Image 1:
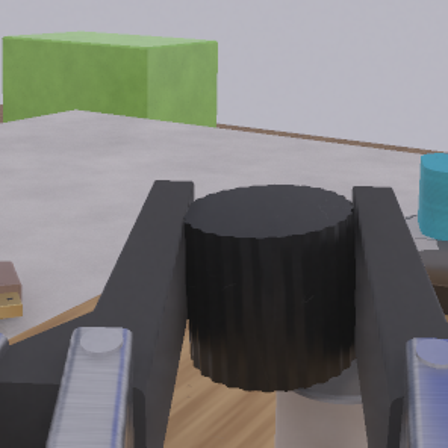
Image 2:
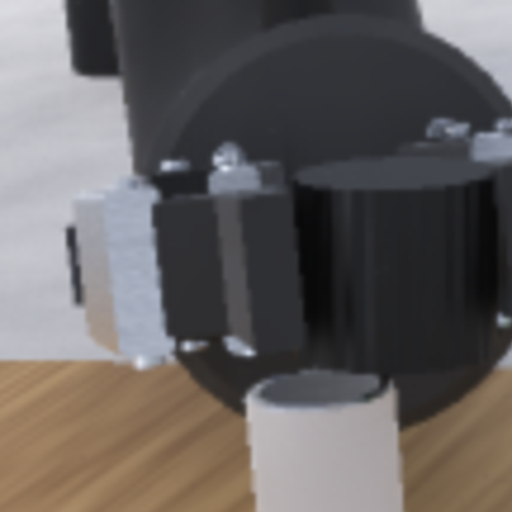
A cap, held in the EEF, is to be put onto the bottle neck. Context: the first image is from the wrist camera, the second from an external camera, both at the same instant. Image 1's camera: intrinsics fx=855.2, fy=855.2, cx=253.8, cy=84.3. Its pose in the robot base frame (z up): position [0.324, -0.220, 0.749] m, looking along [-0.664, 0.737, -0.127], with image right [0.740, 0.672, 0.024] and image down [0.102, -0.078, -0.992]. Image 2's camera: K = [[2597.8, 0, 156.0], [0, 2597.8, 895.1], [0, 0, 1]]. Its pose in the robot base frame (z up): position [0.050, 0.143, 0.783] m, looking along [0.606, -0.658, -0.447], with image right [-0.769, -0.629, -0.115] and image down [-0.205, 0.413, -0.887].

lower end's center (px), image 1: (274,349)
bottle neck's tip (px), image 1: (339,371)
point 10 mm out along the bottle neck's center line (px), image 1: (341,309)
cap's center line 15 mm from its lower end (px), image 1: (269,256)
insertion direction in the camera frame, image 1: [-0.02, 0.99, 0.13]
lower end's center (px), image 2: (395,352)
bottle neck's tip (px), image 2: (319,387)
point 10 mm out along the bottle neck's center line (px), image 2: (312,310)
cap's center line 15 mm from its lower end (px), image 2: (394,233)
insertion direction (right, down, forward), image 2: [0.11, 0.89, 0.45]
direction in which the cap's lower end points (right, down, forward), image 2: [0.05, 0.91, 0.41]
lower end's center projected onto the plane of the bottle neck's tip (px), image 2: (397,377)
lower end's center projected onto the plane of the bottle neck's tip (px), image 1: (273,369)
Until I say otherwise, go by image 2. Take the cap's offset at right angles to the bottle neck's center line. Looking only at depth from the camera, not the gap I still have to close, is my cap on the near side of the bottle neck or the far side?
It's on the far side.
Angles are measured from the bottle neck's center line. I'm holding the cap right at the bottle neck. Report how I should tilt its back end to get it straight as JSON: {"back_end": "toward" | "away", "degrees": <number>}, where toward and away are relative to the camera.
{"back_end": "toward", "degrees": 3}
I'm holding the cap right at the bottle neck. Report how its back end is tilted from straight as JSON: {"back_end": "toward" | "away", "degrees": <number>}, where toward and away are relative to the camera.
{"back_end": "away", "degrees": 3}
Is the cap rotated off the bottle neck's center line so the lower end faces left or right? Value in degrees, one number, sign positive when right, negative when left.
-4
